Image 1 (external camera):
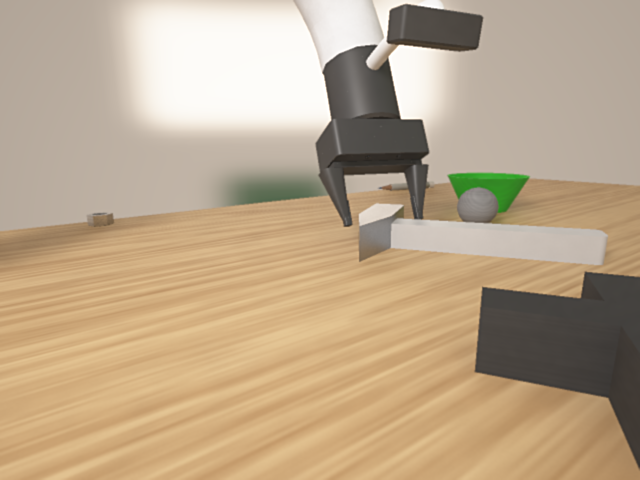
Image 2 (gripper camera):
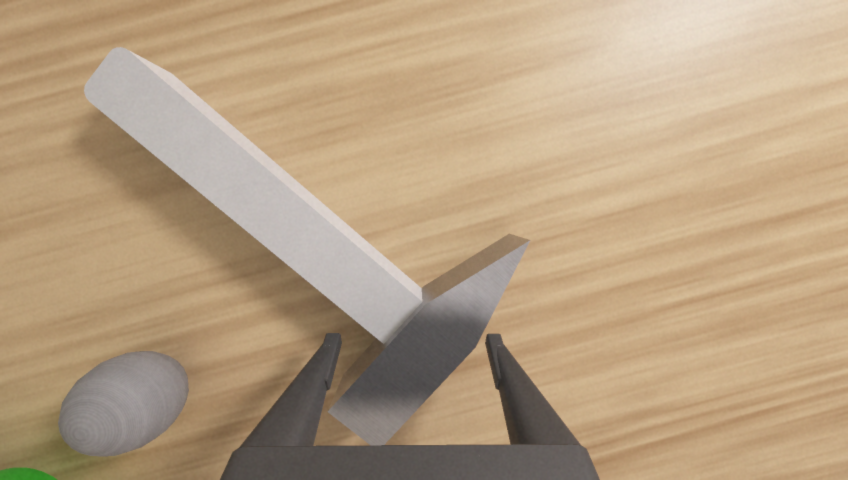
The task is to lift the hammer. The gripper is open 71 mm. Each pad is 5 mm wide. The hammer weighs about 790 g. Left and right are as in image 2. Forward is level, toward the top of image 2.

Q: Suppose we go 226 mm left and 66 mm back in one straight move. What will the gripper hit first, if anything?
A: The hammer
